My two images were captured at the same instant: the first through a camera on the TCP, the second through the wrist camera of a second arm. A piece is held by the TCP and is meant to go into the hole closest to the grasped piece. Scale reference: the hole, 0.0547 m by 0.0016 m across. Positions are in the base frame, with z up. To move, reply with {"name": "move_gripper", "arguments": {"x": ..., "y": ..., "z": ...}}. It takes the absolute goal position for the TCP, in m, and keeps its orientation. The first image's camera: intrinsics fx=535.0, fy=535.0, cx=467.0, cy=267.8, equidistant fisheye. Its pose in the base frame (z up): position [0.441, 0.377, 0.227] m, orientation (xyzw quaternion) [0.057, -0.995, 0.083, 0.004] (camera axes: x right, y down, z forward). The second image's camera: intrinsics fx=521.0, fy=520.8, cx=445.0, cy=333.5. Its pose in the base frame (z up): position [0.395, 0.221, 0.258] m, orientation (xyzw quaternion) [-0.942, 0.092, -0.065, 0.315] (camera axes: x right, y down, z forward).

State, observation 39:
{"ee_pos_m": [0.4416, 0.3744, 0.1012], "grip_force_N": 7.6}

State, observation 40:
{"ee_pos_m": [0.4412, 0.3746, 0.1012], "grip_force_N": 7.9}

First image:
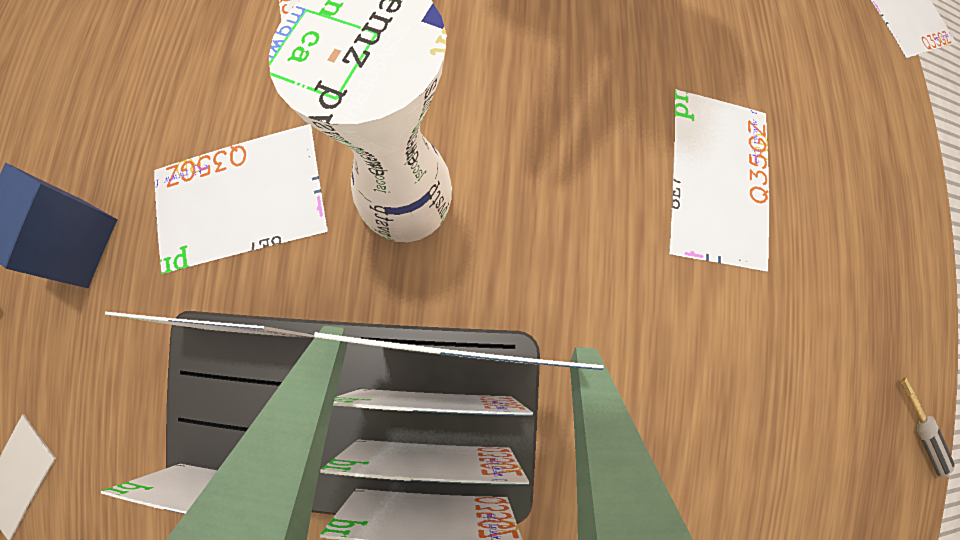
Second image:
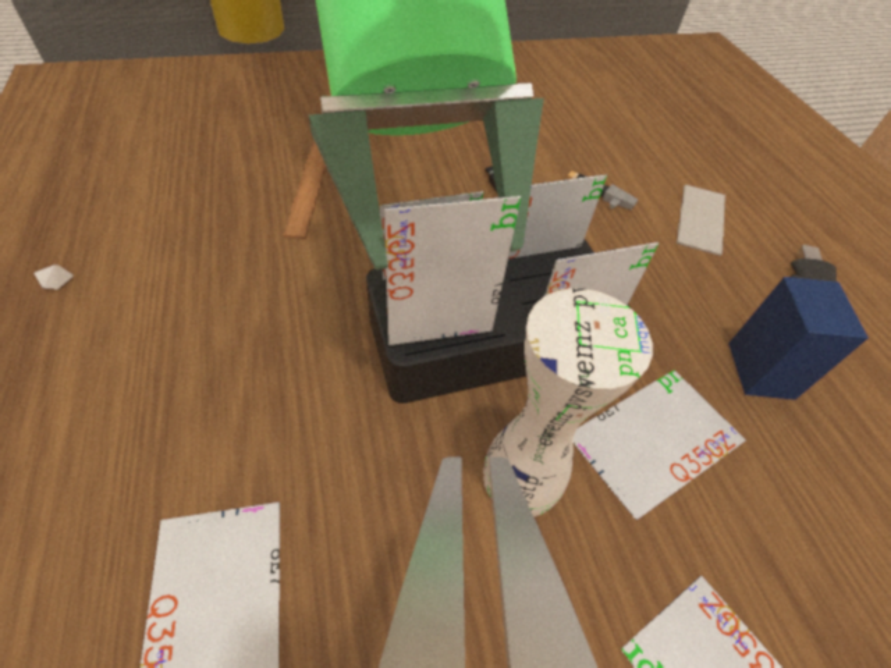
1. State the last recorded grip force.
7.9 N
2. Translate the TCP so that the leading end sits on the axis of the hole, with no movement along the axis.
{"name": "move_gripper", "arguments": {"x": 0.4489, "y": 0.3715, "z": 0.1012}}
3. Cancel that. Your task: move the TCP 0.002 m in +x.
{"name": "move_gripper", "arguments": {"x": 0.4432, "y": 0.3746, "z": 0.1012}}
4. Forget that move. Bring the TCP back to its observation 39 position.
{"name": "move_gripper", "arguments": {"x": 0.4416, "y": 0.3744, "z": 0.1012}}
